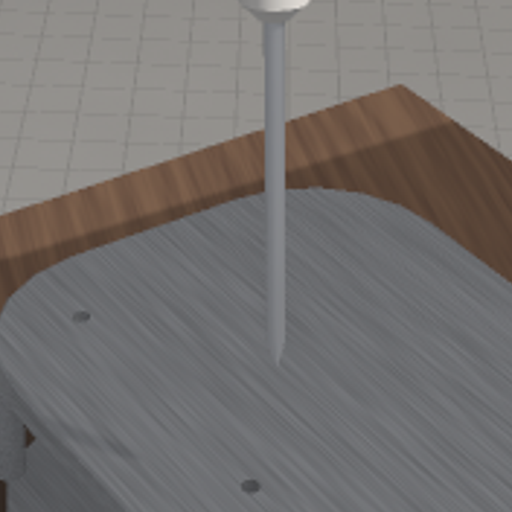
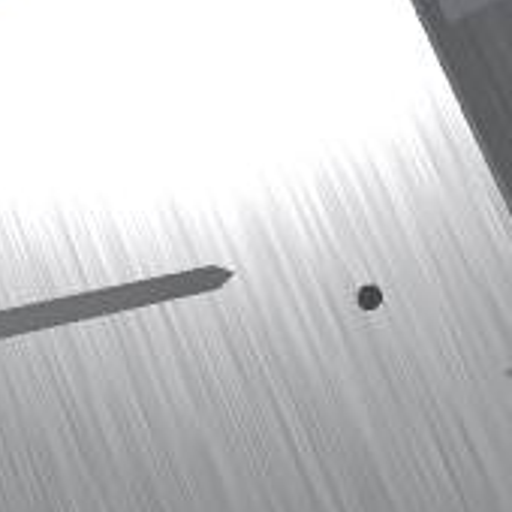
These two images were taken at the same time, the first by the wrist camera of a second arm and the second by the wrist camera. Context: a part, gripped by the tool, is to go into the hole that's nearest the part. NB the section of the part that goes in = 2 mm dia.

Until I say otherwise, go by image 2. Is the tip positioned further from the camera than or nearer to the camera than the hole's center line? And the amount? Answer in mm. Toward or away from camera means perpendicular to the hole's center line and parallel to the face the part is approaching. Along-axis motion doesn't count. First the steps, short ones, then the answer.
Image 2: tip at (232, 273), hole at (369, 297)
Image 1: tip at (275, 365), hole at (250, 486)
Let g be the gap along the axis, d the offset away from image 2's camera, and s the offset downward in image 2
s ≈ -0.8 mm
In image 2 it looks 10.5 mm out along the axis: 0.47 g + 0.88 d = 10.5
In image 1 it looks 13.0 mm out along the axis: 0.74 g + 0.03 d + 0.67 s = 13.0
Solving: g = 18.2 mm, d = 2.2 mm
Final answer: 2.2 mm further

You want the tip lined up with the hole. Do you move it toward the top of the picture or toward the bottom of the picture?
Down

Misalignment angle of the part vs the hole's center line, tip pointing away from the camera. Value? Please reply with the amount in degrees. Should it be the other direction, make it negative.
2

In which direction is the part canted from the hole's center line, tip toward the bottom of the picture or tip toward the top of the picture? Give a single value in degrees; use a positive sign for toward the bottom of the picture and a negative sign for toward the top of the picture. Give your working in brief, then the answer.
Tip at (232, 273)
20 mm back along its center line: (91, 304)
If it were straight, that would be at (88, 257)
The difference has a component of 46.1 px toward the bottom of the picture
At about 13.43 px/mm, that's 46.1 / 13.43 = 3.4 mm
Its back end leans asin(3.4 / 20) = 10° that way, so its tip points toward the top of the picture
Final answer: -10
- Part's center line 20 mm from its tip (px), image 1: (275, 193)
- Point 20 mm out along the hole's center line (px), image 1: (255, 347)
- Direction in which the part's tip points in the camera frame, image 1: [-0.01, 0.87, 0.50]
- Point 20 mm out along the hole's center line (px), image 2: (244, 284)
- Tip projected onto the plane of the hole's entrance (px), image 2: (346, 285)
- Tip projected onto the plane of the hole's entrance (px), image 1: (271, 491)
